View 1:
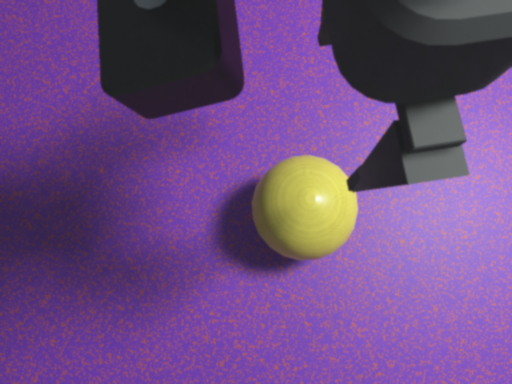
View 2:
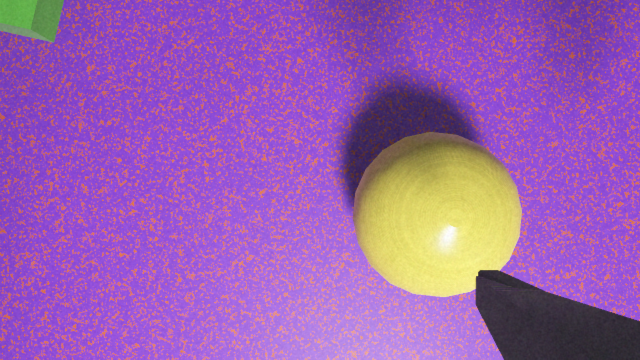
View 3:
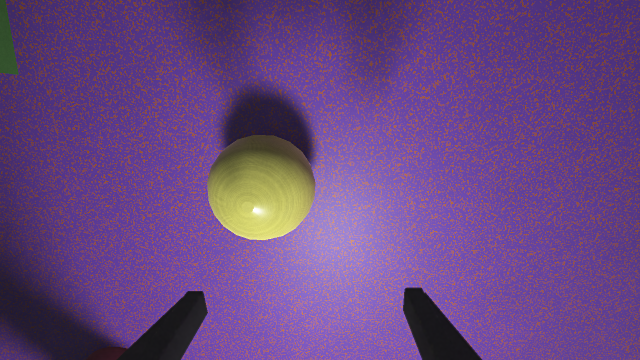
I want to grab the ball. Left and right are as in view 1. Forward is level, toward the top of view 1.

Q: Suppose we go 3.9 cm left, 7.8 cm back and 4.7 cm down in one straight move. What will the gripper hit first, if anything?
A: Nothing
